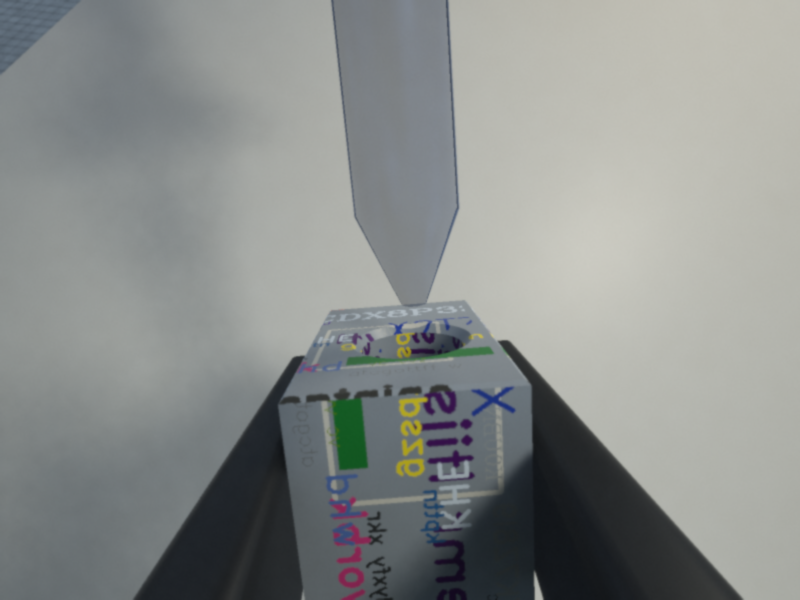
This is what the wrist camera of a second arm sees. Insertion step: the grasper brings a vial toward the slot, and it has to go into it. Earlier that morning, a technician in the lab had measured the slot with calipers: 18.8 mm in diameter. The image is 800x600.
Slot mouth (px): (411, 338)
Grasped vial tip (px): (413, 303)
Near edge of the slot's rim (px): (412, 355)
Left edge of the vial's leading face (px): (401, 304)
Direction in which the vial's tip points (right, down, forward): [0.08, 0.97, 0.25]
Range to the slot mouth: 8.6 cm
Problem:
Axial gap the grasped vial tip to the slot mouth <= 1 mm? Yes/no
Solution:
No
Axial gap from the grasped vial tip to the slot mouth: 7.0 mm
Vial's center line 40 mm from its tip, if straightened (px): (396, 57)
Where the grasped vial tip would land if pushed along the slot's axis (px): (416, 341)
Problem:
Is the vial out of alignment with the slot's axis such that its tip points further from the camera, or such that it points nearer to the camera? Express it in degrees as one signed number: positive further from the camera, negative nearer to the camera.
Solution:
2
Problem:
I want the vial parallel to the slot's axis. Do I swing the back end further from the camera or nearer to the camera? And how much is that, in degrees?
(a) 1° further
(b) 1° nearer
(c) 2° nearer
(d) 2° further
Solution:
d
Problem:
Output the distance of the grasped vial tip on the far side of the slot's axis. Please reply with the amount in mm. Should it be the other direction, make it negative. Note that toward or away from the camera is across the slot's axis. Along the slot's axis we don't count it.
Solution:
-1.8
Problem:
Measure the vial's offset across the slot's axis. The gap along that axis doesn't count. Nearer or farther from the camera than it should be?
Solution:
nearer
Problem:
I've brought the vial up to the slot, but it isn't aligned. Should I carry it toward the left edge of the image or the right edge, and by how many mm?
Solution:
The left edge, 0.8 mm
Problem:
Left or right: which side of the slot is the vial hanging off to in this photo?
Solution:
right
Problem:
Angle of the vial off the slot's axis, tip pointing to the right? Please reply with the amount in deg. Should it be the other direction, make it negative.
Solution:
1
